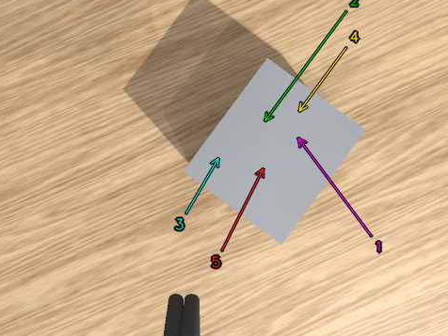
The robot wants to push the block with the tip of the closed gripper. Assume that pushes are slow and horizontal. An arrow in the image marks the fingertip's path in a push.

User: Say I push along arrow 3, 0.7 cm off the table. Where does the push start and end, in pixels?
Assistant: From (186, 213) to (218, 158)

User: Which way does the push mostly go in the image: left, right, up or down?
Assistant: up

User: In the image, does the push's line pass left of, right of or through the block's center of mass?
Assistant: Left of it

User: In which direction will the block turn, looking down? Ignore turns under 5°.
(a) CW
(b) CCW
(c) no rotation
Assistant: a
